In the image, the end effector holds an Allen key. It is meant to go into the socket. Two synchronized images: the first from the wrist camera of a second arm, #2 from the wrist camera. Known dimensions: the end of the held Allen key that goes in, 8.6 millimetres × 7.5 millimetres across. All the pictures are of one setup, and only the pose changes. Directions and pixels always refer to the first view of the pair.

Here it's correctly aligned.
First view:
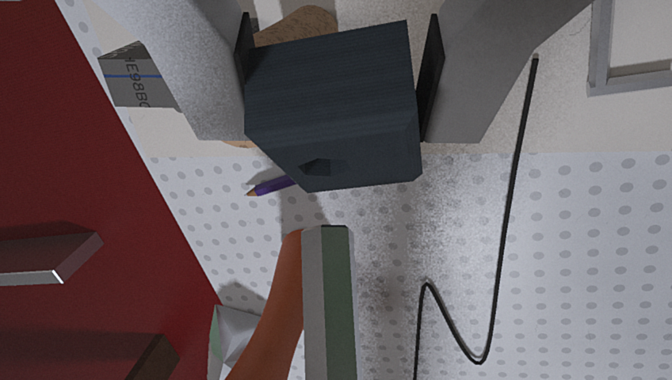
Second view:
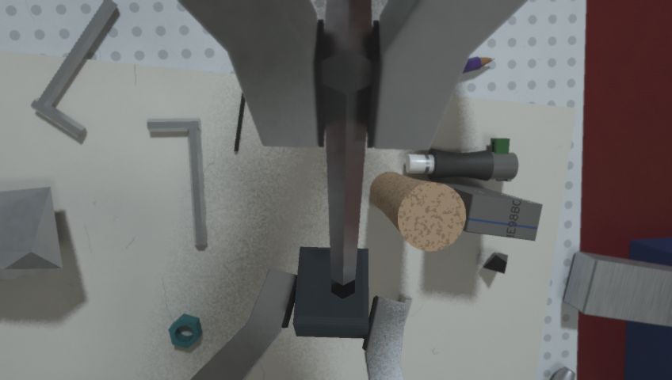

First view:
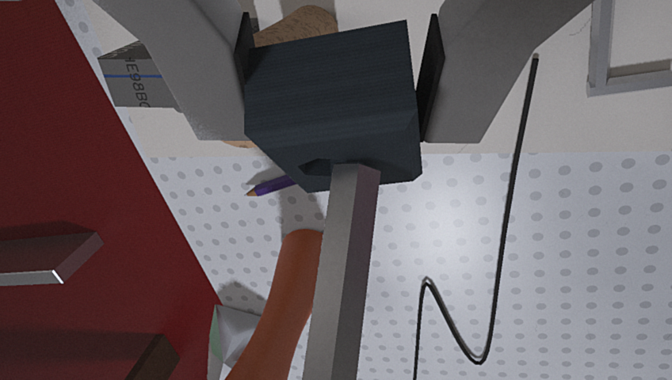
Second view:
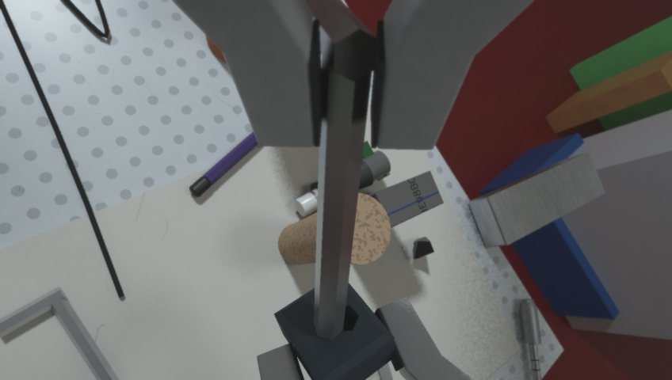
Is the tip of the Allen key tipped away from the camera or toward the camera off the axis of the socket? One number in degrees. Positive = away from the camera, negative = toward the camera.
-2
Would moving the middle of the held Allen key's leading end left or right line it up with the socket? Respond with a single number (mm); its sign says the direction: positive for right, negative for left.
-5
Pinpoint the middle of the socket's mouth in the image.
(324, 167)
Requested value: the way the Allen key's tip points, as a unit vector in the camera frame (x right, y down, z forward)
[0.14, -0.96, 0.25]

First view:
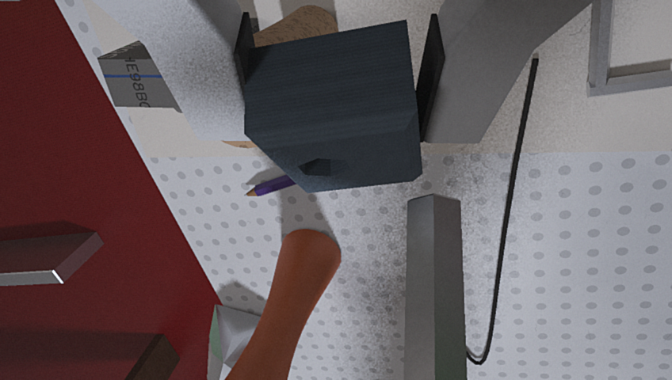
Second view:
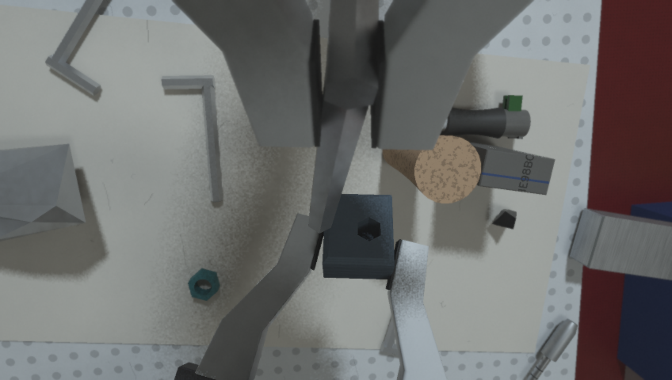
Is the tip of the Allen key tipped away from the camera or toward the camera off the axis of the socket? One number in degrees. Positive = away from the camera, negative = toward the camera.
+9
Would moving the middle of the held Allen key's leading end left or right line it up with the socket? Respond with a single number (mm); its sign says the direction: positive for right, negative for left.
-16
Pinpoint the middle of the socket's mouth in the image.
(324, 167)
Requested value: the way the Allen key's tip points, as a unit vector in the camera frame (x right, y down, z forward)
[0.09, -0.90, 0.43]

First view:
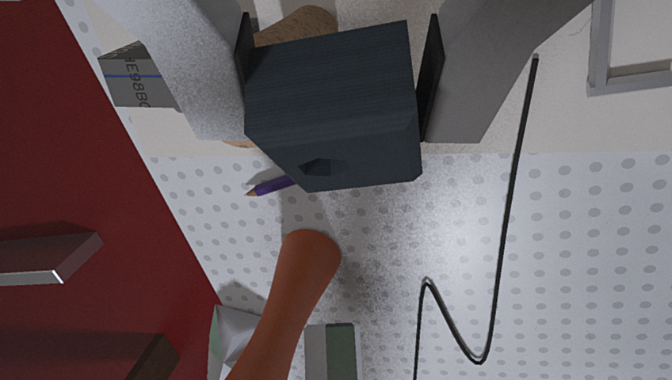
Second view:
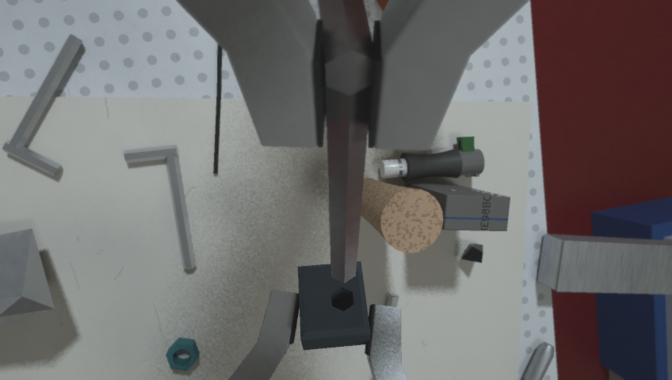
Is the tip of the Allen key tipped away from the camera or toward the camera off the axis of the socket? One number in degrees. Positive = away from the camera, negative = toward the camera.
0
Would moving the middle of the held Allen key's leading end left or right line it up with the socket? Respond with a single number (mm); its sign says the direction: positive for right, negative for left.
0
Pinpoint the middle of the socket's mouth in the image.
(324, 167)
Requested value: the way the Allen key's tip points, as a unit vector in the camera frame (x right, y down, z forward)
[-0.05, -0.95, 0.30]

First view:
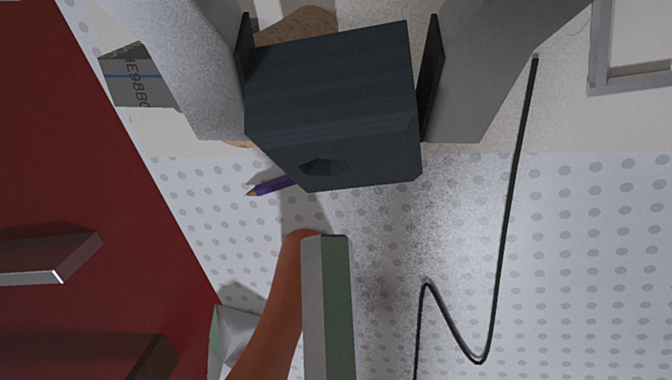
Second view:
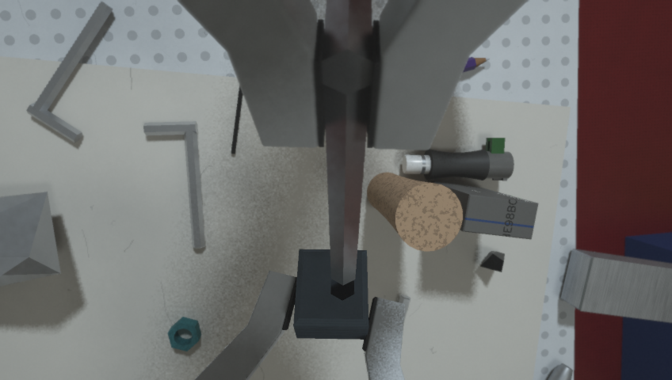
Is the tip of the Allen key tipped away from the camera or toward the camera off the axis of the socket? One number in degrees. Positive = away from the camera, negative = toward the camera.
0
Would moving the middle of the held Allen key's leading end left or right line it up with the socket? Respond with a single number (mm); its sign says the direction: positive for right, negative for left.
0
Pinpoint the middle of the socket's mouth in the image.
(324, 167)
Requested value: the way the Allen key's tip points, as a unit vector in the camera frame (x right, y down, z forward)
[-0.05, -0.96, 0.29]

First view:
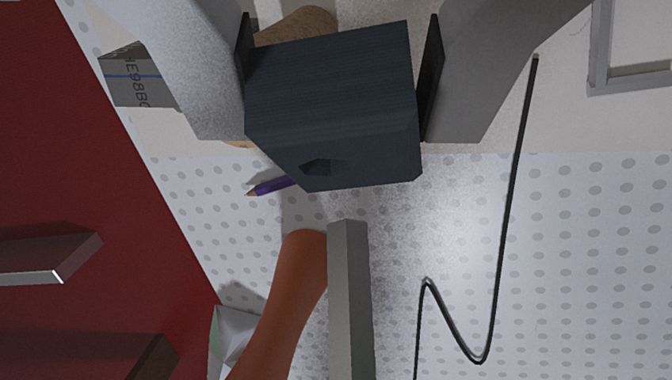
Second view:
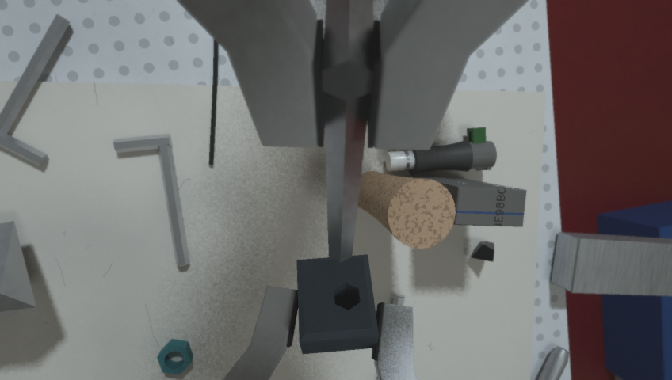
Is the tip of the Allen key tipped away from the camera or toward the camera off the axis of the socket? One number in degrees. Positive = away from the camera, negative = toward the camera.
+6
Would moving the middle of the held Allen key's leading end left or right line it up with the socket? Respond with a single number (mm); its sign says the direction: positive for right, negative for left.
-4
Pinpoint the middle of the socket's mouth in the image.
(324, 167)
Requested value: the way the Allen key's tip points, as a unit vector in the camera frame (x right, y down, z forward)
[-0.03, -0.92, 0.39]
